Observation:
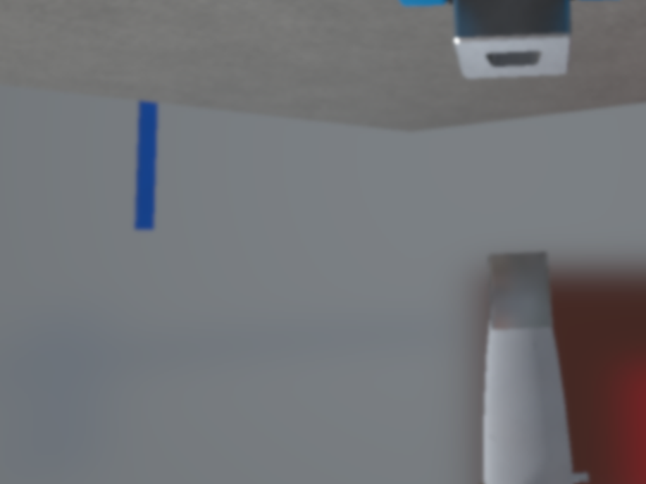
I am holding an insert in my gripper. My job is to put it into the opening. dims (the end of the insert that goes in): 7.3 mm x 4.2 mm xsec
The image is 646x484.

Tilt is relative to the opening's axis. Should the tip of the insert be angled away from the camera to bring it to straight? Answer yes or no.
yes
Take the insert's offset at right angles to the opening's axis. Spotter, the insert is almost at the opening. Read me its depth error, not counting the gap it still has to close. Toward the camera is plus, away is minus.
+3.9 mm
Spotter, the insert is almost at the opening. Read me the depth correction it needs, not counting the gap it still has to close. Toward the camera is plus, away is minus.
-3.9 mm
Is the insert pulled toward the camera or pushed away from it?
pulled
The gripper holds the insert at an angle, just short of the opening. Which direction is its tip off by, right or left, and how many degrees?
Left, 1.6 degrees
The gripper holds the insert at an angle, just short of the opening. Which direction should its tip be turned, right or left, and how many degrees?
Right, 1.6 degrees
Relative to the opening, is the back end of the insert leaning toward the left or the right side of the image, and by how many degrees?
Toward the right side, 1.6 degrees
